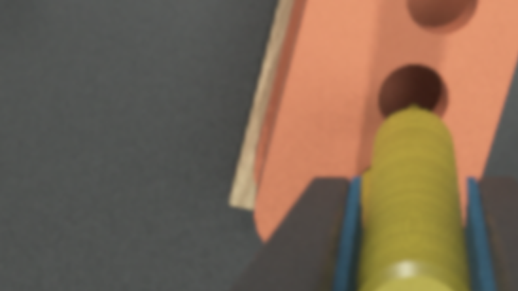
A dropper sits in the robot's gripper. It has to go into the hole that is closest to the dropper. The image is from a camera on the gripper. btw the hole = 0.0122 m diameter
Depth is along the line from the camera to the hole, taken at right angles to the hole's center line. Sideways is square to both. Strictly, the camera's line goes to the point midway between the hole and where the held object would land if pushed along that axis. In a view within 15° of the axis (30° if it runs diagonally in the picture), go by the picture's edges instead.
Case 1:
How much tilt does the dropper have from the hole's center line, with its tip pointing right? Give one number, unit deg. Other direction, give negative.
8
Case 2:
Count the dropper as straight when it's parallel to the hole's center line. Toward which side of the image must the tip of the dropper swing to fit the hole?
Left
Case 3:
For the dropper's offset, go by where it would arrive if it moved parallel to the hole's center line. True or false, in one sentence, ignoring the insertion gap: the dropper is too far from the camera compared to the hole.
True, it is too far from the camera.
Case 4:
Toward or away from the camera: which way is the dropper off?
Away from the camera
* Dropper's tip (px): [414, 109]
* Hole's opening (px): [413, 99]
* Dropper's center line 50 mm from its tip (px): [414, 216]
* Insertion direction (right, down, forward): [-0.15, -0.28, 0.95]
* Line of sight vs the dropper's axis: 15 degrees
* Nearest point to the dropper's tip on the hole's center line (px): [413, 99]
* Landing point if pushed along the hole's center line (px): [413, 108]
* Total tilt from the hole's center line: 9 degrees
